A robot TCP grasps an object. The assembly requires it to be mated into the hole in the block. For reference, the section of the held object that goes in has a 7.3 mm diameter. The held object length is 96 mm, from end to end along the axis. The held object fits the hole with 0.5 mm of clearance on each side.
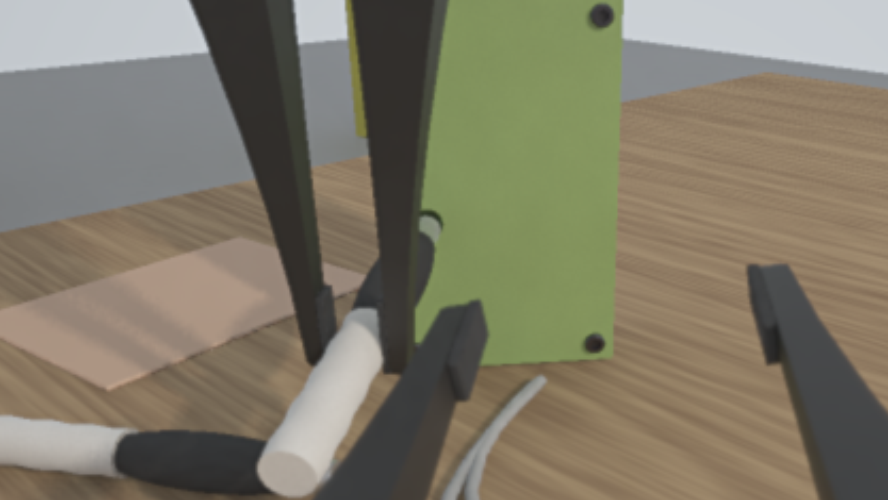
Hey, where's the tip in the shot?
[427, 228]
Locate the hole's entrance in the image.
[427, 224]
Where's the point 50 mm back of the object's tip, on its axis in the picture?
[368, 331]
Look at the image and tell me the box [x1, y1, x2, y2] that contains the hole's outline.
[411, 209, 442, 239]
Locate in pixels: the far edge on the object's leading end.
[427, 240]
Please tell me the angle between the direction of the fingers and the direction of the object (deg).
90°
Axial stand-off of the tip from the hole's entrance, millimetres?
3.8 mm
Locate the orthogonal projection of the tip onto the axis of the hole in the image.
[427, 229]
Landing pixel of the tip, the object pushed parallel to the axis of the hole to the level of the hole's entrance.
[427, 223]
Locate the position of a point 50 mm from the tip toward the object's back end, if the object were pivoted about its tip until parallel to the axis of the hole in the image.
[426, 302]
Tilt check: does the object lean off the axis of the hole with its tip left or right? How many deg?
Right, 14°
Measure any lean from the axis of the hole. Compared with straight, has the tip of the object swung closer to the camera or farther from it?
closer
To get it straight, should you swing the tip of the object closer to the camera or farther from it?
farther
